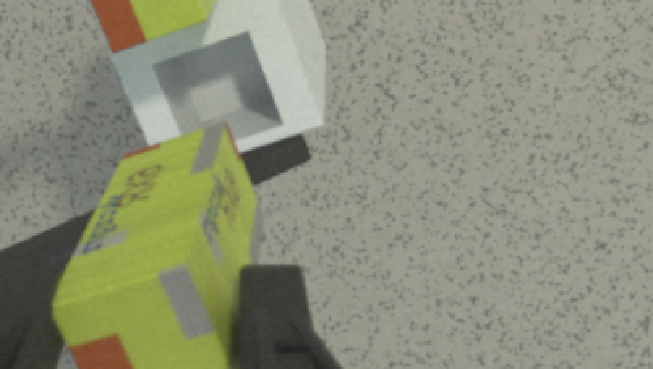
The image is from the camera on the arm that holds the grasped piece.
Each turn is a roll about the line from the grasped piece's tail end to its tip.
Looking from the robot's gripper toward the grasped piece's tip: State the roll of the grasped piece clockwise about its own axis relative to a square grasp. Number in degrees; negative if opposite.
-21
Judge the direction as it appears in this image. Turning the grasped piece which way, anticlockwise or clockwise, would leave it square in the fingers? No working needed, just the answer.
Clockwise
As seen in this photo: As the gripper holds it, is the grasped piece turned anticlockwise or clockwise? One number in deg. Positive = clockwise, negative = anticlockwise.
-21
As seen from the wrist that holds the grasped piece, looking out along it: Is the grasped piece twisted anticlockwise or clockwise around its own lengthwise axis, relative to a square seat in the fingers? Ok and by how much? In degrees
21 deg anticlockwise
